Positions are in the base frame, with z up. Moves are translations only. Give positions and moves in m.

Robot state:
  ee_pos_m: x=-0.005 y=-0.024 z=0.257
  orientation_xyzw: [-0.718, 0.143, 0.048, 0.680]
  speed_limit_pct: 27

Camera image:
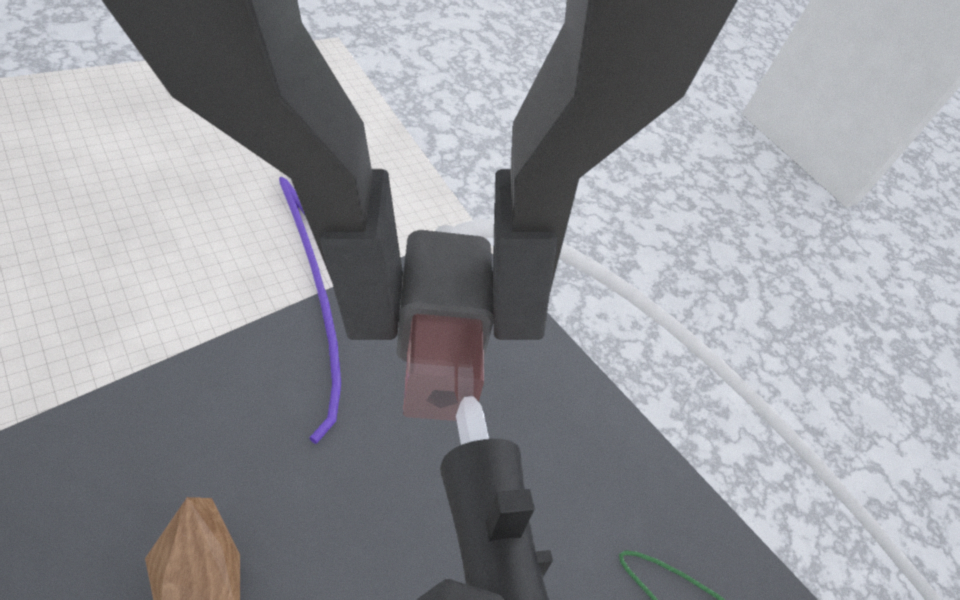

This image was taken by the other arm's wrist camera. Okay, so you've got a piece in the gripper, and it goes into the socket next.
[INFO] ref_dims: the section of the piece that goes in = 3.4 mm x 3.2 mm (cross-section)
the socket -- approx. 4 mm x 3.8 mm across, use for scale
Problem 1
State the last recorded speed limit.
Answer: 27%
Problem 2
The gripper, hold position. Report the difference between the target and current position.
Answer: x=0.000 y=0.000 z=0.000
